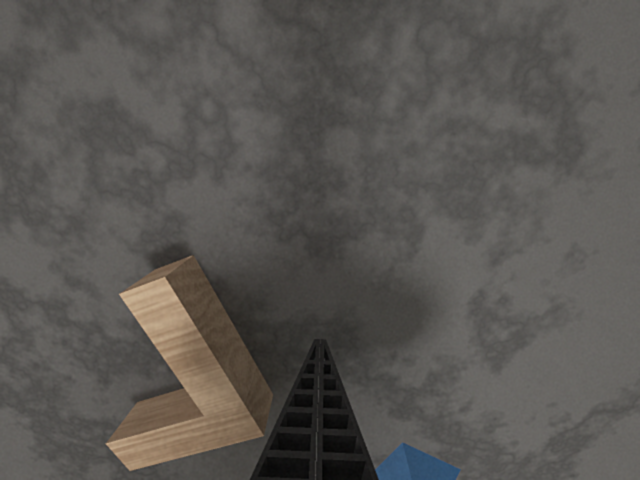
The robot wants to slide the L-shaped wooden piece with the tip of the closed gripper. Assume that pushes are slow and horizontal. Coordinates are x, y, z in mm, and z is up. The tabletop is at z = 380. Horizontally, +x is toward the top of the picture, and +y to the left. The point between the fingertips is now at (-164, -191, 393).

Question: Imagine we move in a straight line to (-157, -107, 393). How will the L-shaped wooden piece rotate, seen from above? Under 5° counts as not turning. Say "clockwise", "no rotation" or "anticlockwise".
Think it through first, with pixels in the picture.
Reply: The push goes from (320, 344) to (154, 330).
In the picture, it goes mostly left.
The center of mass is at (196, 381).
The push's line passes above the center of mass.
Pushing left, above the center of mass, turns it counterclockwise.
Answer: anticlockwise
